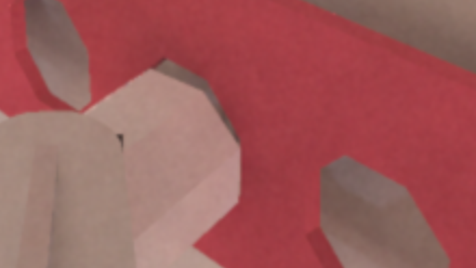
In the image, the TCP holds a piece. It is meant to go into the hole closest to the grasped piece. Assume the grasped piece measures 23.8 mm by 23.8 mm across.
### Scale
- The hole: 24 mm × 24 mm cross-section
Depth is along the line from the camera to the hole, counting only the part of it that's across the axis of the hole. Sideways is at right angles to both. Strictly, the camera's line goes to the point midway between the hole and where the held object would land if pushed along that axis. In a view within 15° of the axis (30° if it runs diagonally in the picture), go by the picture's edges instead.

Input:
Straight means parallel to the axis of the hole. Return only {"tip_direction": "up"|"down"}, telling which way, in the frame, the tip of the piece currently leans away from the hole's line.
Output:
{"tip_direction": "up"}

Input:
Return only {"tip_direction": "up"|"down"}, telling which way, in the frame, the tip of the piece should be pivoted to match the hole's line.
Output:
{"tip_direction": "down"}

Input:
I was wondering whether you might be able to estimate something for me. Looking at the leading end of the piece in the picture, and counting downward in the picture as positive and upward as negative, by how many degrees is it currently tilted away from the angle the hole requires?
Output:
-8°

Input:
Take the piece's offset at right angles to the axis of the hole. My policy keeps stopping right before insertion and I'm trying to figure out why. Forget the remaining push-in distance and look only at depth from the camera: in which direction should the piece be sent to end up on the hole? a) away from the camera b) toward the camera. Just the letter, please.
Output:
a

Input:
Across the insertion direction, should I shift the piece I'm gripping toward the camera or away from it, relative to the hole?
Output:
I should shift it away from the camera.

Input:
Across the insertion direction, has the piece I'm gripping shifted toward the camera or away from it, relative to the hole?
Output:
It has shifted toward the camera.

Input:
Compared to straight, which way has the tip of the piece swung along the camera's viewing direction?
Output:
Away from the camera

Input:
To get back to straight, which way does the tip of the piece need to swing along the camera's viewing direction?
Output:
Toward the camera

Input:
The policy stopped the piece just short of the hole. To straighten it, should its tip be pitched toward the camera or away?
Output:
Its tip should be pitched toward the camera.
